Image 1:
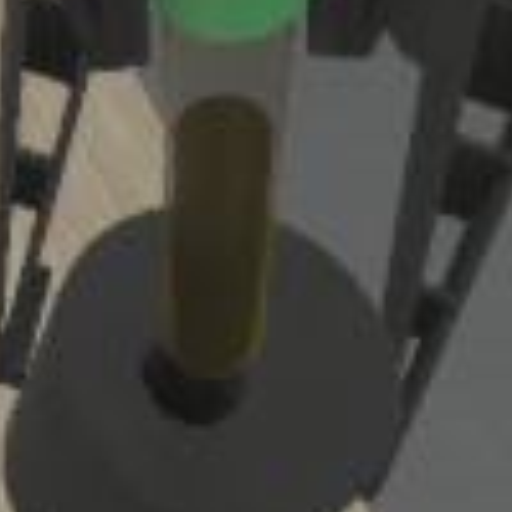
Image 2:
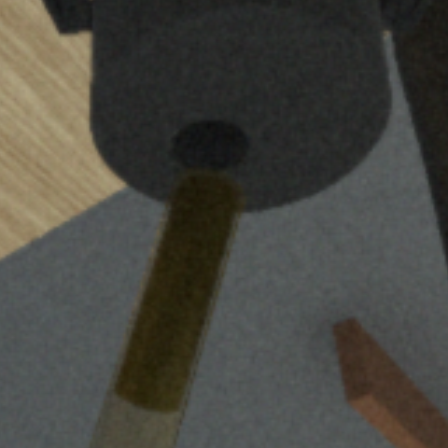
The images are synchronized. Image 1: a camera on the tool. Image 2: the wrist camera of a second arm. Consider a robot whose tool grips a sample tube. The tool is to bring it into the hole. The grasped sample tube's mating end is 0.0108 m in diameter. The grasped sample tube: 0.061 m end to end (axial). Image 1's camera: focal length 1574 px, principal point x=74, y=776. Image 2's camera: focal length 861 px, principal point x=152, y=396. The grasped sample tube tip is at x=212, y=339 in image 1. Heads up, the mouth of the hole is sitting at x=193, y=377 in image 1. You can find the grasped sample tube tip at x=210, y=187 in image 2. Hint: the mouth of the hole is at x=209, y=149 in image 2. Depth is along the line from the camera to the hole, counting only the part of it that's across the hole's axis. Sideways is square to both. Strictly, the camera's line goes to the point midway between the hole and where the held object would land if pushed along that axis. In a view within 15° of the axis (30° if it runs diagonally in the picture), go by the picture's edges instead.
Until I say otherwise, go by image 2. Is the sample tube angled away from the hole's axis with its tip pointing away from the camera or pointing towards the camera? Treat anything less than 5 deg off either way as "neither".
neither
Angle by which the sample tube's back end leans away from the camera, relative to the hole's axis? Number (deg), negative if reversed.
+3.7
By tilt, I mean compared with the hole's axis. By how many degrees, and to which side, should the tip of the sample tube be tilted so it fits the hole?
16.6° to the left
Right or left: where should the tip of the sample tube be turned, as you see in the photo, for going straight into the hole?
left
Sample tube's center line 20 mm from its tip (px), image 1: x=218, y=228
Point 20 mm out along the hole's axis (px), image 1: x=253, y=275
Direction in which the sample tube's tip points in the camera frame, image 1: [0.06, 0.28, 0.96]
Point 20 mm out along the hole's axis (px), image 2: x=214, y=266
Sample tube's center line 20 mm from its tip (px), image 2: x=173, y=309
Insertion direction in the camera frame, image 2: [-0.01, -0.92, 0.39]
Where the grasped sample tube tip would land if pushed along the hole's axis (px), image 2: x=208, y=147
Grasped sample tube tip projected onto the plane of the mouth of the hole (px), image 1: x=193, y=373
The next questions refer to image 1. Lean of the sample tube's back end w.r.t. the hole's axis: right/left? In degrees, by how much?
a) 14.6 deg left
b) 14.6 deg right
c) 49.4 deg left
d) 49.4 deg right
a
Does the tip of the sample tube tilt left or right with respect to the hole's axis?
Right
